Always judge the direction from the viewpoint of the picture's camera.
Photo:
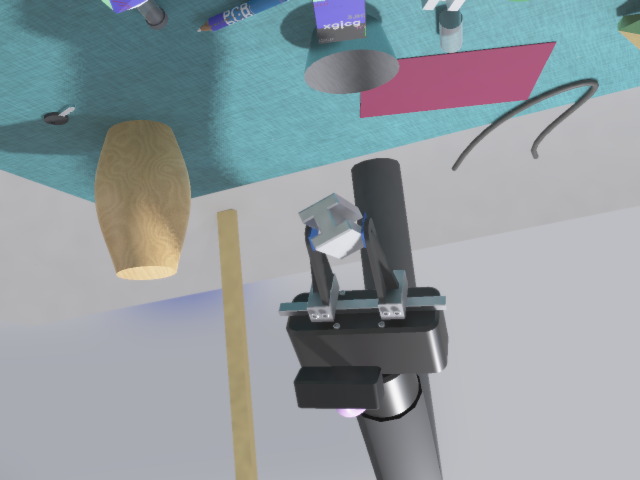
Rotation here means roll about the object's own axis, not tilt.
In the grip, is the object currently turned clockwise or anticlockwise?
anticlockwise
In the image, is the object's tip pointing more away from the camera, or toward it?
toward
